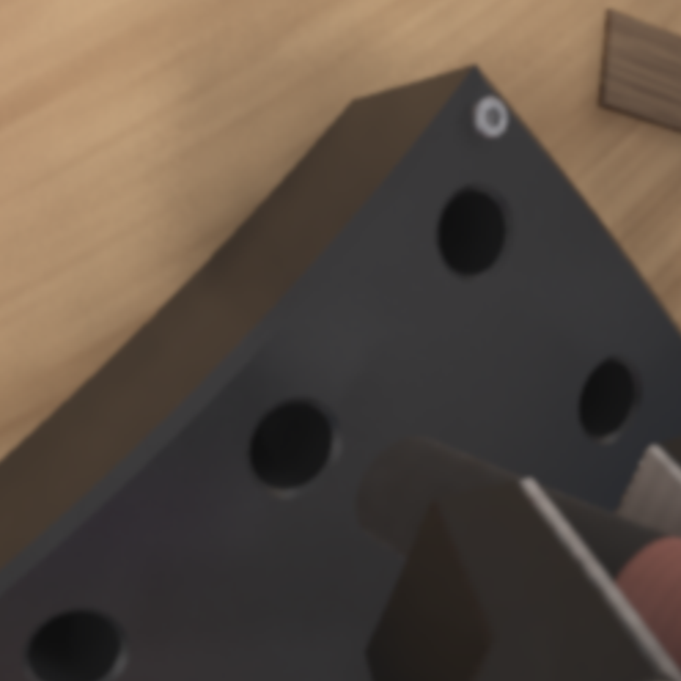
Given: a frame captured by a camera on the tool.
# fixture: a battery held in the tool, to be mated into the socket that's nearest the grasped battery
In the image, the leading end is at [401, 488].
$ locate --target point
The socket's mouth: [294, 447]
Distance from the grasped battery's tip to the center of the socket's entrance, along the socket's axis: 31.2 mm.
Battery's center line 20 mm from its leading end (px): [539, 559]
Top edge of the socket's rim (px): [295, 403]
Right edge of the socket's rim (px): [335, 442]
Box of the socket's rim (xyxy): [251, 403, 335, 491]
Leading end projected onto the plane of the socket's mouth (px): [276, 426]
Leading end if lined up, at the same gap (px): [422, 514]

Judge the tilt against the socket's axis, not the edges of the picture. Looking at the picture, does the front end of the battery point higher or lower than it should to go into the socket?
higher

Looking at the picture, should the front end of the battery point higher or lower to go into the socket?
lower

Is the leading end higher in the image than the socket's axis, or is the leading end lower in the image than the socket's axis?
Higher

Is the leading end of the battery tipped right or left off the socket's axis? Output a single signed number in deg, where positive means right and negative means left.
-4.6
